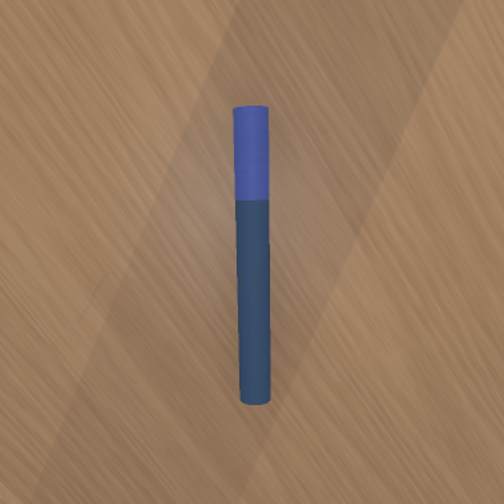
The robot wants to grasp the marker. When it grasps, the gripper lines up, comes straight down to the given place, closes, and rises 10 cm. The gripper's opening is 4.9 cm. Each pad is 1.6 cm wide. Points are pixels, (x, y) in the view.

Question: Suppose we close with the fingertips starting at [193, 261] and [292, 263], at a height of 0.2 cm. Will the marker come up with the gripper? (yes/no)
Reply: yes
